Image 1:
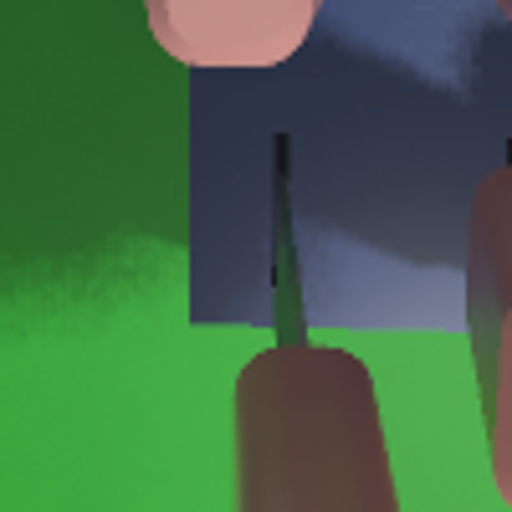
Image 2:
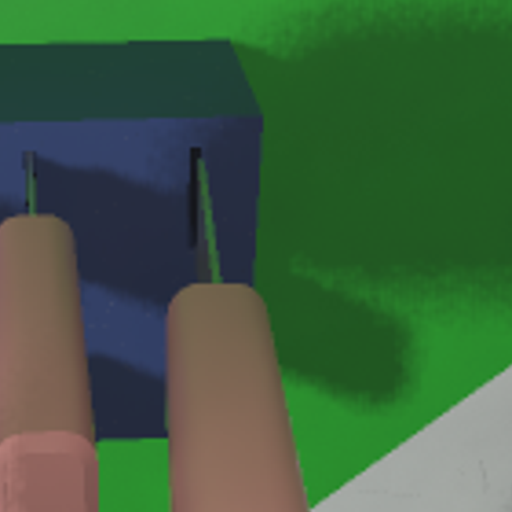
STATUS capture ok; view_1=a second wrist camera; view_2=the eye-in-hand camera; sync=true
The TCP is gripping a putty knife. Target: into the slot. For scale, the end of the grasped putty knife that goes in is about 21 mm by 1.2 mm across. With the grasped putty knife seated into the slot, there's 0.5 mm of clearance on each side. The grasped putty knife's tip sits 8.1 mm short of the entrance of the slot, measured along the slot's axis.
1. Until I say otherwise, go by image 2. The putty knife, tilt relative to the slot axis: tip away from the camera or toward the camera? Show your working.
If it were straight, the putty knife would be seen about 25° from end-on
It's seen about 17° from end-on
Its rear end leans 25 - 17 = 8° toward the camera, so its tip points away from the camera
=> away
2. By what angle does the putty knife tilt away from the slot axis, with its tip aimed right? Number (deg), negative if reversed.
3
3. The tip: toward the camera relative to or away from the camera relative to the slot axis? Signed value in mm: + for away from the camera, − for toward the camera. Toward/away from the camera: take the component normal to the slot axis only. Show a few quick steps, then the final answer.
Tip at [198, 205], slot at [194, 198]
Gap along the axis ≈ 8.1 mm
Pushed straight in, it lands at [193, 188]
Its miss has a component of 9.9 px toward the camera
Scale that way ≈ 4.62 px/mm
Offset = 9.9 / 4.62 = 2.1 mm
=> -2.1
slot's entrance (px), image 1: [281, 211]
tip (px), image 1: [278, 237]
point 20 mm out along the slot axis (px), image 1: [273, 237]
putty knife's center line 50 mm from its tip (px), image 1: [293, 367]
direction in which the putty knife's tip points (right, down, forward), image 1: [0.00, -0.48, 0.88]
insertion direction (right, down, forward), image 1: [0.09, -0.37, 0.92]
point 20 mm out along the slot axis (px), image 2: [206, 242]
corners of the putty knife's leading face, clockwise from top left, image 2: [198, 158], [201, 158], [199, 250], [196, 250]
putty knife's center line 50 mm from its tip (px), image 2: [209, 298]
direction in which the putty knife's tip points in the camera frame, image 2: [0.00, -0.48, 0.88]
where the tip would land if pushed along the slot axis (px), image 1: [281, 227]
